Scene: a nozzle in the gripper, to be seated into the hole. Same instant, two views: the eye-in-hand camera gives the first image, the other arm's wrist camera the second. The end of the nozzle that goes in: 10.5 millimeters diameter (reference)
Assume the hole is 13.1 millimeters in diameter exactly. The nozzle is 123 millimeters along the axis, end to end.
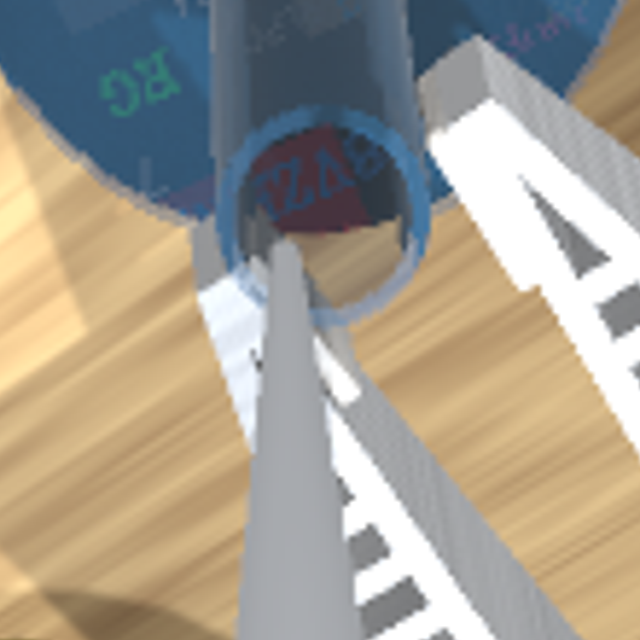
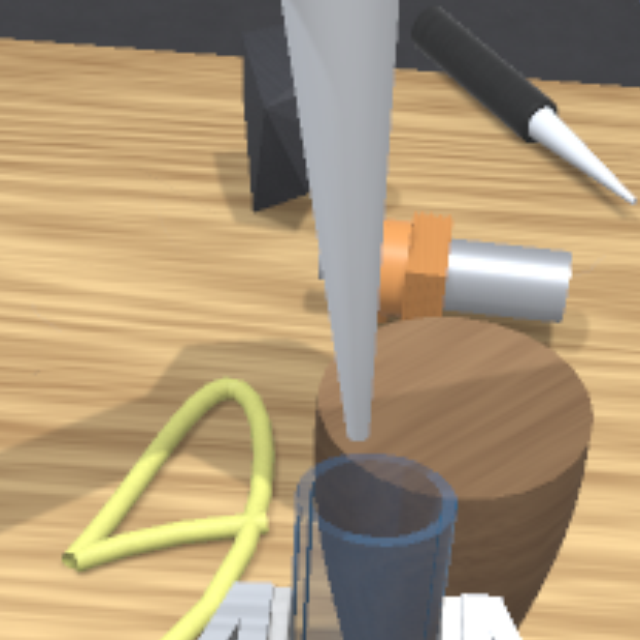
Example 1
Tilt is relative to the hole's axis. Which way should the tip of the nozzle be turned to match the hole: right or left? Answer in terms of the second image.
Left
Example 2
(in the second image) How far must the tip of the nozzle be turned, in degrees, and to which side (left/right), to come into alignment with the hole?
5 degrees, left
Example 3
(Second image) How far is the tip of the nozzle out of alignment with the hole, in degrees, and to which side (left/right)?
5 degrees, right
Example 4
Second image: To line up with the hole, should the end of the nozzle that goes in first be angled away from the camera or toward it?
toward
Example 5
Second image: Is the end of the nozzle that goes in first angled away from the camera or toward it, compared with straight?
away
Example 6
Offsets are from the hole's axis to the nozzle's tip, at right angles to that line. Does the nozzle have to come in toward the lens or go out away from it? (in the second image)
in
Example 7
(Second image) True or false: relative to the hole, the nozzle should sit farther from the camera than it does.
False
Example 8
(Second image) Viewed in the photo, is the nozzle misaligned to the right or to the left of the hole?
Left
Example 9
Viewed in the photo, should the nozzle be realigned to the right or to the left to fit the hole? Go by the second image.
Right
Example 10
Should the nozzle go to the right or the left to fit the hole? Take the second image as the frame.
It should go to the right.
